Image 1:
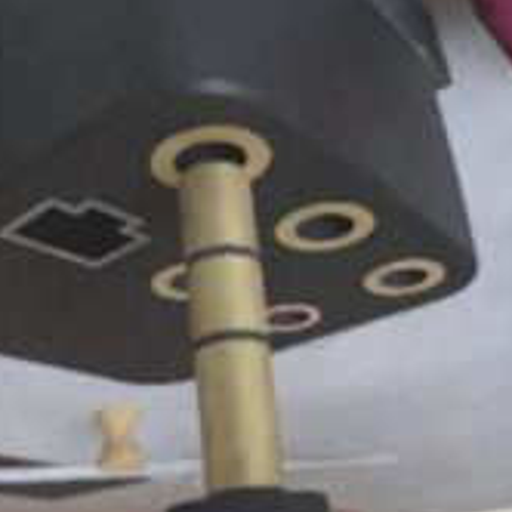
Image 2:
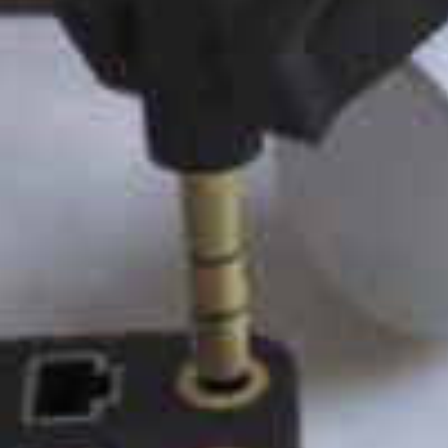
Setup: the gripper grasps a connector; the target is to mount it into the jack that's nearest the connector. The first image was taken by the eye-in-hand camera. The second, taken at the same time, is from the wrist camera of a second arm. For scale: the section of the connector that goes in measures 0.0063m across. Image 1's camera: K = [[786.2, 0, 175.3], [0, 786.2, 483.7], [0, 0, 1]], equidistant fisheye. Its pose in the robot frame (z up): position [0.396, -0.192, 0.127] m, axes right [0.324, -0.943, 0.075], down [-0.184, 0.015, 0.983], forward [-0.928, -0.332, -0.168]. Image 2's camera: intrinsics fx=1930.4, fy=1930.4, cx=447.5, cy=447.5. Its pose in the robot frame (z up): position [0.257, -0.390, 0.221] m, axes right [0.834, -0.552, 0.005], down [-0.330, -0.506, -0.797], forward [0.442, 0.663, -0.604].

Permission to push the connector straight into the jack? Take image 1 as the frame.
Yes. It's lined up and straight, so push it straight in.
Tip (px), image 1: [212, 173]
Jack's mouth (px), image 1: [210, 160]
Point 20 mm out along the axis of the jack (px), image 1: [232, 366]
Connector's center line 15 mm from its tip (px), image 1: [229, 325]
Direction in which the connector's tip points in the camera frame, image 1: [-0.08, -0.98, 0.17]
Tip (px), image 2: [222, 370]
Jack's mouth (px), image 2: [222, 380]
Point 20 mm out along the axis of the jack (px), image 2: [210, 236]
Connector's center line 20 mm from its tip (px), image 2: [210, 225]
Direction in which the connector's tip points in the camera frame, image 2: [-0.01, 0.80, 0.60]
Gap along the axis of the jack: 1 mm
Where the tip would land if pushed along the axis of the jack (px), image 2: [223, 380]
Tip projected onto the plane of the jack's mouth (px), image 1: [210, 159]
